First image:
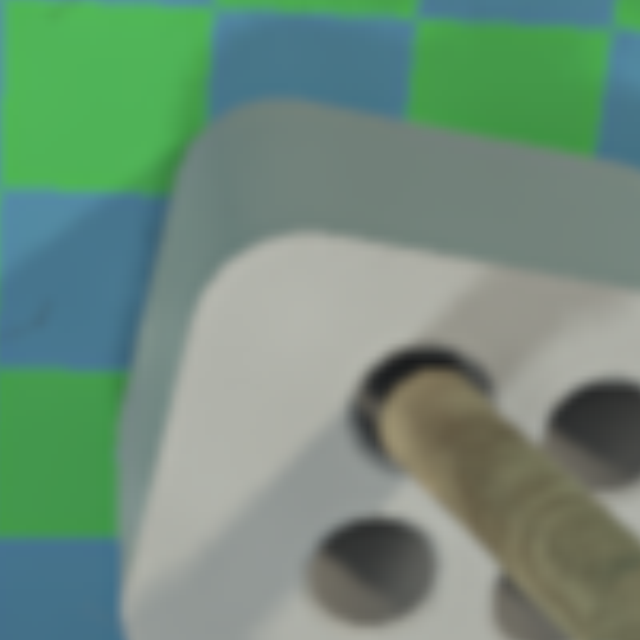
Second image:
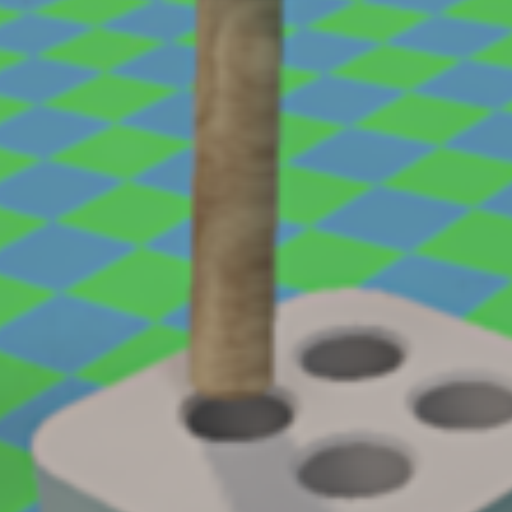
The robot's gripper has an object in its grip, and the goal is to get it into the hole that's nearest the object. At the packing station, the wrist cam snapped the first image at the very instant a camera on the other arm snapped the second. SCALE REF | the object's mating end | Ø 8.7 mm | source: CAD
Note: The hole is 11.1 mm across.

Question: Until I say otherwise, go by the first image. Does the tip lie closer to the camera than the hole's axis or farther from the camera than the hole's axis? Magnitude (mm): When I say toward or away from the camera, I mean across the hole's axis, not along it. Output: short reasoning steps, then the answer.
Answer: The first image: tip at [425, 415], hole at [421, 411]
The second image: tip at [231, 391], hole at [238, 411]
Let g be the gap along the axis, d the offset away from the first image's camera, and s the offset to the right in the first image
s ≈ 0.2 mm
In the first image it looks 0.4 mm out along the axis: 0.49 g + 0.87 d = 0.4
In the second image it looks 2.0 mm out along the axis: 0.87 g - 0.17 d + 0.46 s = 2.0
Solving: g = 2.1 mm, d = -0.7 mm
Answer: Closer, 0.7 mm
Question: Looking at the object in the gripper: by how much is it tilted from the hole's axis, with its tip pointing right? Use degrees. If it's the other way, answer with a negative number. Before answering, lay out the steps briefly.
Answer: Tip at [425, 415]
30 mm back along its center line: [589, 572]
If it were straight, that would be at [479, 613]
The difference has a component of 117.1 px right
At about 13.98 px/mm, that's 117.1 / 13.98 = 8.4 mm
Its tail end leans asin(8.4 / 30) = 16° that way, so its tip points left
Answer: -16
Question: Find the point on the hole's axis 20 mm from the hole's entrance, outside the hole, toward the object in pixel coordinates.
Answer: [455, 535]
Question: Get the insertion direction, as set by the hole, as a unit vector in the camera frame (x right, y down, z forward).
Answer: [-0.17, -0.42, 0.89]
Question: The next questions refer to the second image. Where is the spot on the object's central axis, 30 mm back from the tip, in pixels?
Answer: [237, 94]
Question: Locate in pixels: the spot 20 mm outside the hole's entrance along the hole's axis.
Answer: [224, 231]
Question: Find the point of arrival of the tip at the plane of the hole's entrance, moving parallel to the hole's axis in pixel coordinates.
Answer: [232, 409]
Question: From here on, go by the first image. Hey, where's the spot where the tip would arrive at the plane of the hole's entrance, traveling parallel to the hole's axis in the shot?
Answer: [422, 403]
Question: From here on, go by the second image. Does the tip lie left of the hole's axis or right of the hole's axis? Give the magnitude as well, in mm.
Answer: Left, 0.6 mm
